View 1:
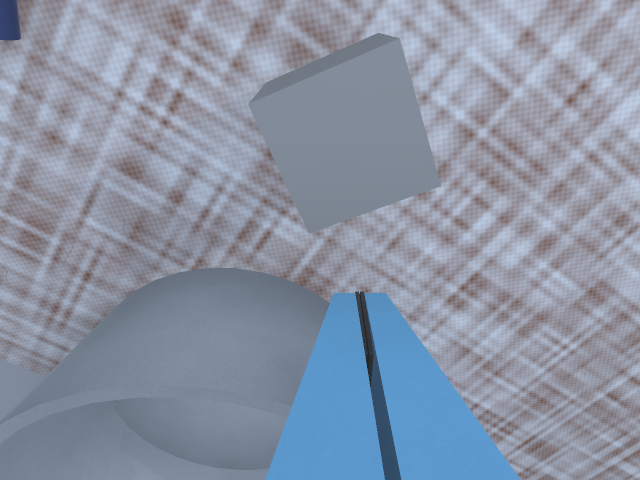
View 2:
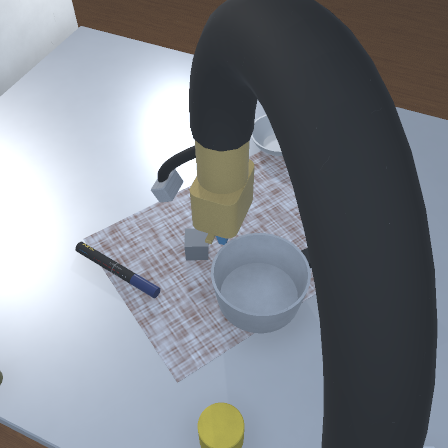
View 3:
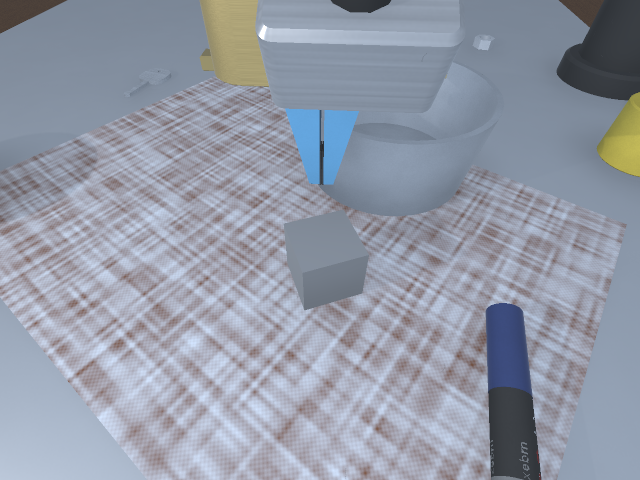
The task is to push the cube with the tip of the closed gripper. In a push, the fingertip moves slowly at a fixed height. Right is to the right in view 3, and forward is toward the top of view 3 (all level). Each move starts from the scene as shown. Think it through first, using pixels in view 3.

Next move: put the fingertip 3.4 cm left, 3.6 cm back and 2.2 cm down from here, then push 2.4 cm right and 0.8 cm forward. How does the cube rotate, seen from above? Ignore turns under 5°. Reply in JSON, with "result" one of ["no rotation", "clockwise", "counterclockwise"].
Center of mass: (324, 259)
Path: (256, 256) to (303, 244)
Looking along the push, its line passes 1.5 cm left of the center of mass.
Pushing on the left turns it clockwise.
Answer: {"result": "clockwise"}

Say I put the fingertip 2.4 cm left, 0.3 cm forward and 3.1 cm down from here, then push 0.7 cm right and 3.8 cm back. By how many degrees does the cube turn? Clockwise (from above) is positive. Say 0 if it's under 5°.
Center of mass: (324, 259)
Path: (281, 216) to (289, 265)
Looking along the push, its line passes 1.7 cm right of the center of mass.
Pushing on the right turns it counterclockwise.
Answer: -27

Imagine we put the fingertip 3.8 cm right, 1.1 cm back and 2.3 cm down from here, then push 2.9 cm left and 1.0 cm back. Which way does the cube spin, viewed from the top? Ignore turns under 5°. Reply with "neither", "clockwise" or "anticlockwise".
Center of mass: (324, 259)
Path: (386, 224) to (336, 237)
Looking along the push, its line passes 1.5 cm right of the center of mass.
Pushing on the right turns it counterclockwise.
Answer: anticlockwise
